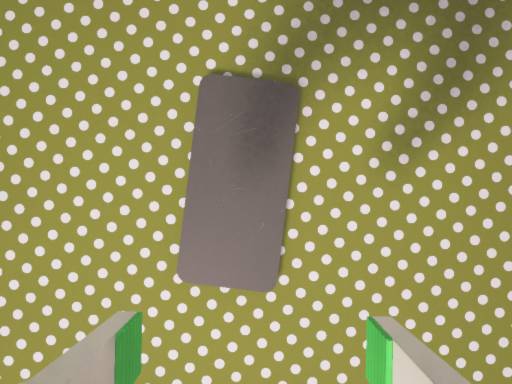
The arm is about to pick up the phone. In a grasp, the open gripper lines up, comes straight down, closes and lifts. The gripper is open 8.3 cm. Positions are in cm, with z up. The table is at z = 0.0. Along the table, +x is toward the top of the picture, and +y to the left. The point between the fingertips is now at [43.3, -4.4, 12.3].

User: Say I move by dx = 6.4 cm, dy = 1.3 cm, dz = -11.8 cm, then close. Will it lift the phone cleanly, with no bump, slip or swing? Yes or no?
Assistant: Yes

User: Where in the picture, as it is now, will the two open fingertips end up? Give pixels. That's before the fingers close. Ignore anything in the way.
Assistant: [182, 182] and [292, 184]

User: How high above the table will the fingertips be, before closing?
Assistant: 0.5 cm

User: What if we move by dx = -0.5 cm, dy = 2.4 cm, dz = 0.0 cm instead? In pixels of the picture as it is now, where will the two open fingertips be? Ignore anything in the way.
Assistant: [77, 355] and [301, 359]

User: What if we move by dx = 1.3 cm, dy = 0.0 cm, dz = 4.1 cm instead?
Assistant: [77, 369] and [427, 376]

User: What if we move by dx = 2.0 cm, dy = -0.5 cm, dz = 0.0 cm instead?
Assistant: [156, 286] and [378, 290]

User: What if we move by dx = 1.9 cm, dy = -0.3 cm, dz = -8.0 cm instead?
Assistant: [194, 251] and [325, 253]

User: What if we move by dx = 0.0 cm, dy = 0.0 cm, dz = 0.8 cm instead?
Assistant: [133, 353] and [374, 357]

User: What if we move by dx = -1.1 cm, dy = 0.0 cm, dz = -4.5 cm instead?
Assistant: [174, 320] and [335, 323]
